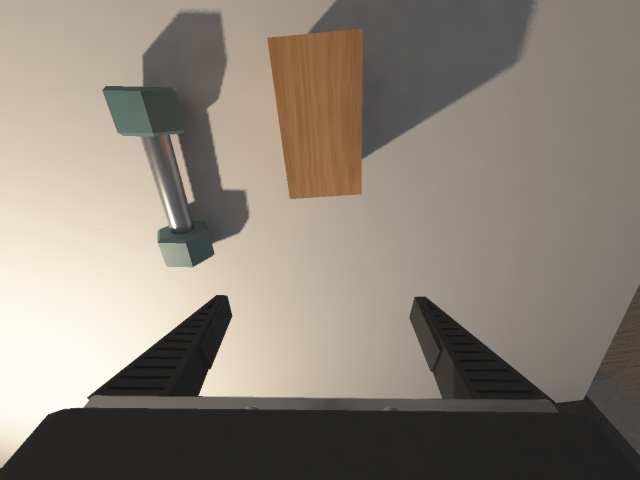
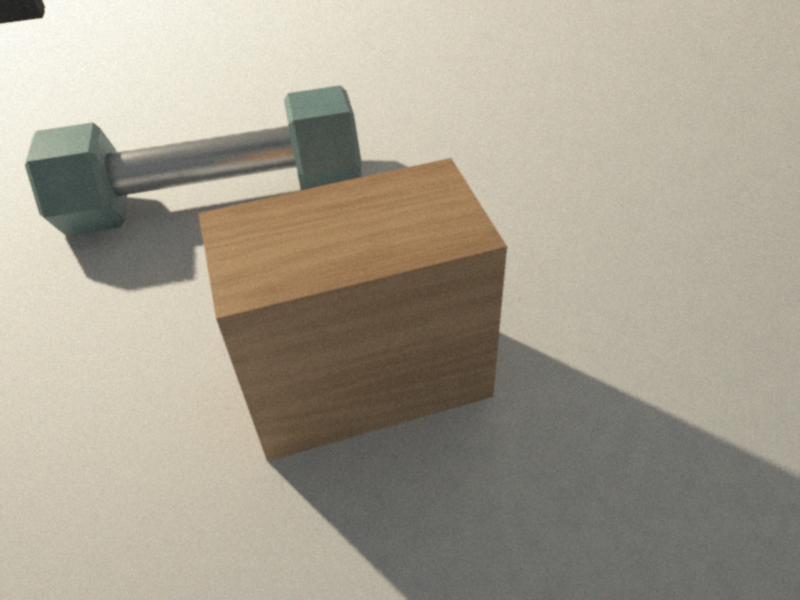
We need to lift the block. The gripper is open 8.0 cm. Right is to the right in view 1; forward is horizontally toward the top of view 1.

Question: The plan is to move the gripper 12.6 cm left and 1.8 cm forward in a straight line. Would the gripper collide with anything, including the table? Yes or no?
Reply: No
